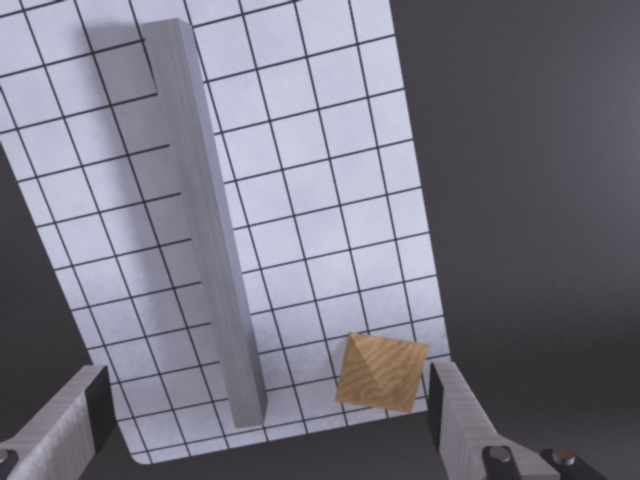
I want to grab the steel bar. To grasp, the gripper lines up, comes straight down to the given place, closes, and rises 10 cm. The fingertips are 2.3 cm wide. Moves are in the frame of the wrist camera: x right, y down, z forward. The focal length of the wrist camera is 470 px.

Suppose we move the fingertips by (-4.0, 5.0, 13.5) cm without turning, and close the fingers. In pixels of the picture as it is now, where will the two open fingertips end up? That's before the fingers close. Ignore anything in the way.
(143, 403) and (314, 402)

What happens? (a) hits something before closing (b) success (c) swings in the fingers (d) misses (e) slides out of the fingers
c
